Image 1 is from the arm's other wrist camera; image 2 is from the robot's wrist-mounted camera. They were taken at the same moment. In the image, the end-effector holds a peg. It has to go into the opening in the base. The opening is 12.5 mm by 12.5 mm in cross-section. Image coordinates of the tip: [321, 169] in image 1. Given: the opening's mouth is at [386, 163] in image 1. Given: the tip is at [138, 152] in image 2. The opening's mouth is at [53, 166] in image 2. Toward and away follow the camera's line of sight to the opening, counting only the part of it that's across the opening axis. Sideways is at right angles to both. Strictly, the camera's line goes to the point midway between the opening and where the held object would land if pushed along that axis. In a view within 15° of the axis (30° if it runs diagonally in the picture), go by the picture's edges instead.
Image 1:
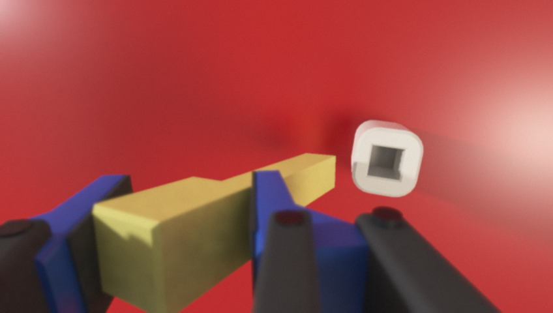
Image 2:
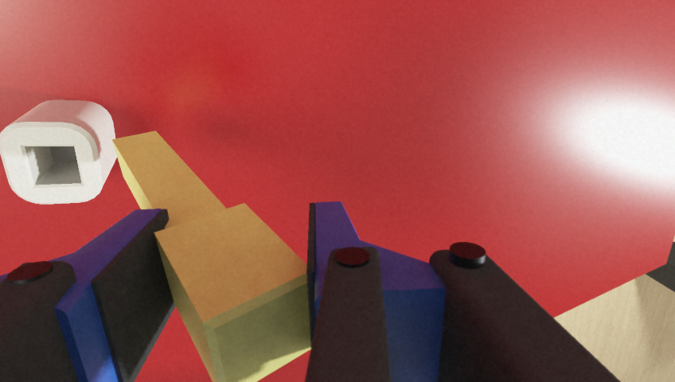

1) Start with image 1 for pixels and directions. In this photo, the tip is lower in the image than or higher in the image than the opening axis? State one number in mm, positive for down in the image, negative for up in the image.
2.9
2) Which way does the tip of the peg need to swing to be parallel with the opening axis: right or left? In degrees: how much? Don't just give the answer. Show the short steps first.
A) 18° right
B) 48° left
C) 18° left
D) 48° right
Tip at [321, 169]
50 mm back along its center line: [248, 203]
If it were straight, that would be at [305, 218]
The difference has a component of 59.2 px left
At about 3.81 px/mm, that's 59.2 / 3.81 = 15.5 mm
Its back end leans asin(15.5 / 50) = 18° that way, so its tip points right
Answer: C
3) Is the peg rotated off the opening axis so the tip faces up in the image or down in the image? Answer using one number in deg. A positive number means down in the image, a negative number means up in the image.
2
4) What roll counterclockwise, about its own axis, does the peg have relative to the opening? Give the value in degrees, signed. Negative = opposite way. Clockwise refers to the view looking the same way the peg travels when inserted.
7
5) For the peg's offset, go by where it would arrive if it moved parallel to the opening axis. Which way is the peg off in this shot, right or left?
It's off to the left.
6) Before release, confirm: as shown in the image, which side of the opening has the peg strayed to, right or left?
Left
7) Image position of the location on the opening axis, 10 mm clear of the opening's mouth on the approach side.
[389, 169]
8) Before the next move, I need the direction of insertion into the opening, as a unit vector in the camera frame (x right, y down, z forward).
[0.21, -0.22, 0.95]
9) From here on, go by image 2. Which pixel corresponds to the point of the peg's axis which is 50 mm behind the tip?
[191, 227]
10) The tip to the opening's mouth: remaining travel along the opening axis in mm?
4.0 mm
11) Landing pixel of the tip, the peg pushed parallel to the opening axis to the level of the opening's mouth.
[140, 148]
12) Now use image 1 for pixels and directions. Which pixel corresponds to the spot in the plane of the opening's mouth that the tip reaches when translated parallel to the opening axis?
[321, 167]
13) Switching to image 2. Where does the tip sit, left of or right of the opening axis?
right
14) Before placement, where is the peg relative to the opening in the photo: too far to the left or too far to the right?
It's too far to the right.
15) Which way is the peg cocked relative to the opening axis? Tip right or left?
left
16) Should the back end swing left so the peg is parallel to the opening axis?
yes
